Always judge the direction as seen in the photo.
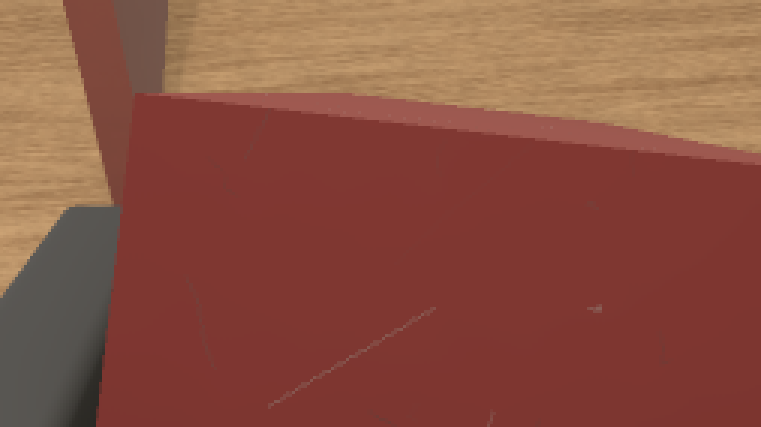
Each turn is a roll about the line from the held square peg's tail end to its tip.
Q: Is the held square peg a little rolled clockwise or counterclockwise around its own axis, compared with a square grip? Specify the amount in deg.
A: 7° clockwise

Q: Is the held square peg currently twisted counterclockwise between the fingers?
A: no
